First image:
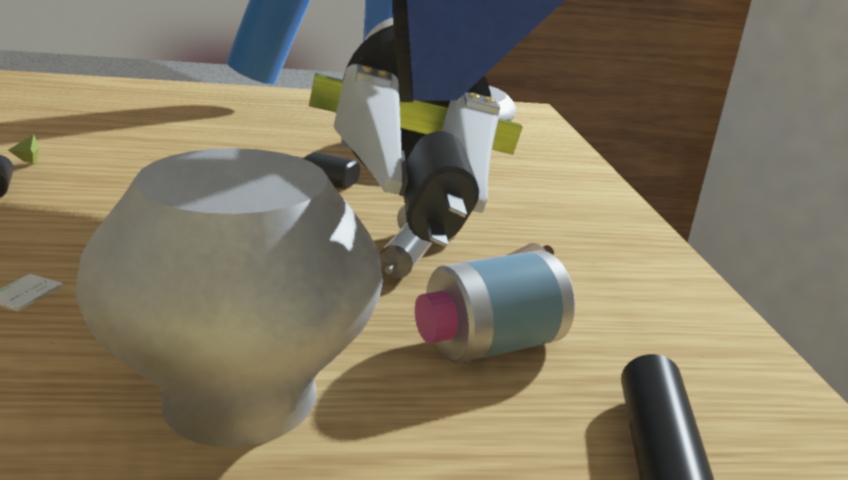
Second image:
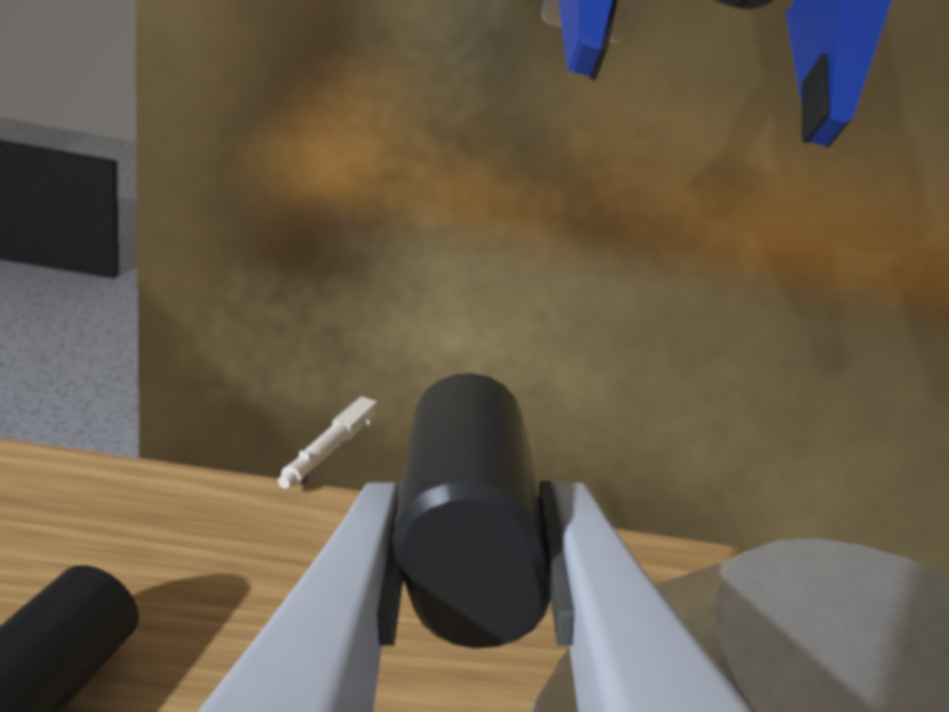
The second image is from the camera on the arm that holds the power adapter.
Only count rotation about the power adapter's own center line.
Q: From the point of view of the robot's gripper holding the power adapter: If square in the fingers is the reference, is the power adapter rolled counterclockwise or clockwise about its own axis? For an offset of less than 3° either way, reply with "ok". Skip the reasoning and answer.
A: counterclockwise

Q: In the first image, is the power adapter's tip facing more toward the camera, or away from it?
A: toward

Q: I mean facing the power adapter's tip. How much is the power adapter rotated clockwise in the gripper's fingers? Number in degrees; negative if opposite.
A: 13.8
